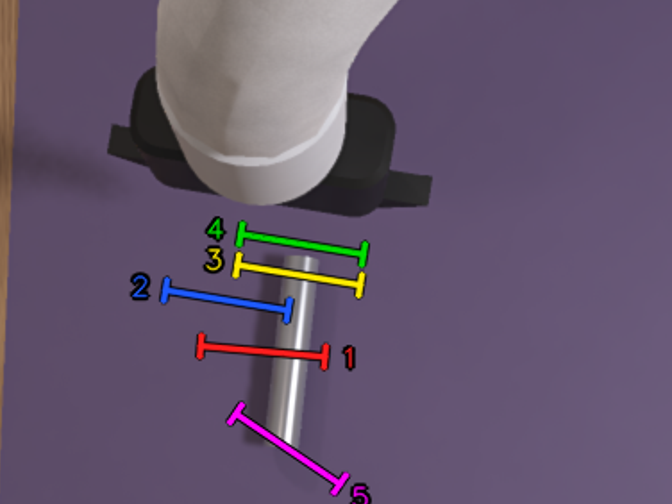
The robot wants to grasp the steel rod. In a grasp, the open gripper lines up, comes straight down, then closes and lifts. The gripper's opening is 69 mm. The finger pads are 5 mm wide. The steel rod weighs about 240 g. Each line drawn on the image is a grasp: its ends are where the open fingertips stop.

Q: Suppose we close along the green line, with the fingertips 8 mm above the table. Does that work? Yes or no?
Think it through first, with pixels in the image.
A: Open fingertips: [240, 234] and [363, 254]
Way in: clear.
Between the pads: nothing. They close 6 mm to the side of it.
Answer: No
